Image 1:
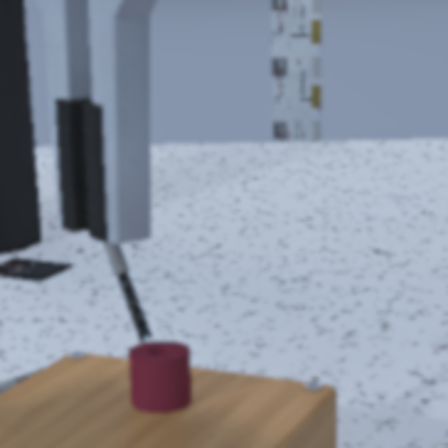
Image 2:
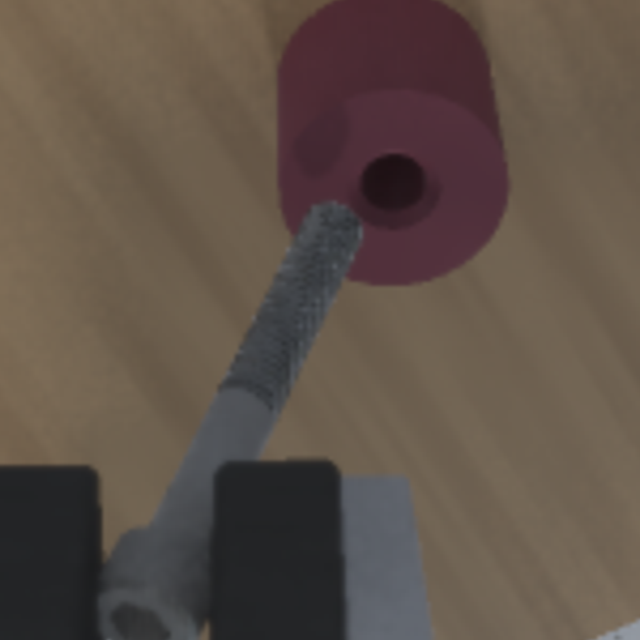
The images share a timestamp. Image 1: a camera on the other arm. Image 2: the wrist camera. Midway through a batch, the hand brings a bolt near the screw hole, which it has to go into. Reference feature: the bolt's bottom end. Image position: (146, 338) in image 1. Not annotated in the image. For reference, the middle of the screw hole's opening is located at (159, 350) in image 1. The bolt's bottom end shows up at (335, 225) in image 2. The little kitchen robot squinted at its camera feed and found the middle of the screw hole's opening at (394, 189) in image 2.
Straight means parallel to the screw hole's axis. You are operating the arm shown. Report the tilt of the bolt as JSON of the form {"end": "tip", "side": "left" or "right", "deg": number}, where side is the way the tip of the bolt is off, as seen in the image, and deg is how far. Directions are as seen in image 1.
{"end": "tip", "side": "right", "deg": 17}
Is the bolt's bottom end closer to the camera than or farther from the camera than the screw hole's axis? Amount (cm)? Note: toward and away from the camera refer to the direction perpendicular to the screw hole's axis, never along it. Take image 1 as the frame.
0.26 cm farther
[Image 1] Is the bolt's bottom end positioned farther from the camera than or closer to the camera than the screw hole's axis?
Farther
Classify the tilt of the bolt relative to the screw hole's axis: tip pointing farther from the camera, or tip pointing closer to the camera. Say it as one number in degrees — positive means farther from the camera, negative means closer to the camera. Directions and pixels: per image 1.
-13
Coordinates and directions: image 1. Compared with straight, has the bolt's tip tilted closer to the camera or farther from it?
Closer to the camera.
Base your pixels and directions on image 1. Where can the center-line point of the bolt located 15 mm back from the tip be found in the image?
(124, 280)
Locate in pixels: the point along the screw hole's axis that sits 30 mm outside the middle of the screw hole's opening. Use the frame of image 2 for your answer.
(423, 507)
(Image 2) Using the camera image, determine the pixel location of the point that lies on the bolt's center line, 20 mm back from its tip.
(224, 452)
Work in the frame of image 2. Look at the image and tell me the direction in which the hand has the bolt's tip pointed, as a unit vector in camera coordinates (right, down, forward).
[0.31, -0.48, 0.82]
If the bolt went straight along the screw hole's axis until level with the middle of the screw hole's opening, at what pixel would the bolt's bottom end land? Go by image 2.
(334, 205)
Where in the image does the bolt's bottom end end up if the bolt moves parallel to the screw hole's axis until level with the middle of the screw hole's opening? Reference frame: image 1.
(146, 347)
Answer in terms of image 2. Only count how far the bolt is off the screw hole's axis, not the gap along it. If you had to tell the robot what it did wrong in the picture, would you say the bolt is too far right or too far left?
I'd say it's too far left.
